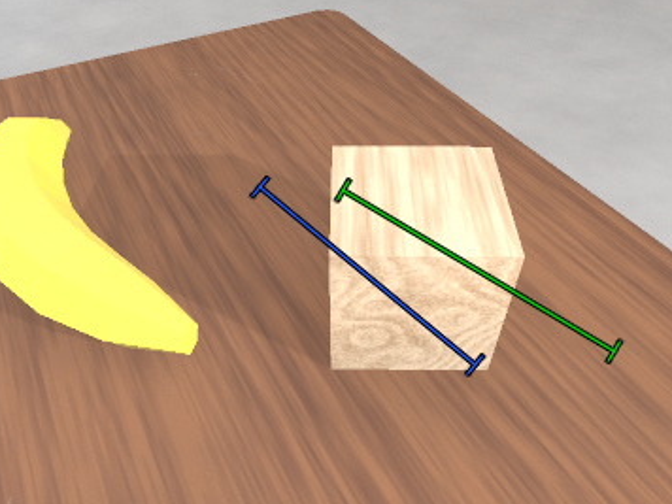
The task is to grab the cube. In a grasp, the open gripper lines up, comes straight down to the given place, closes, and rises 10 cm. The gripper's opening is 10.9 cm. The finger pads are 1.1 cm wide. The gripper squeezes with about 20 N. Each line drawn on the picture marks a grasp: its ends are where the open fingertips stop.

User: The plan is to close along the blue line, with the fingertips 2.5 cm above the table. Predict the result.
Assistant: It slips out as the fingers close.
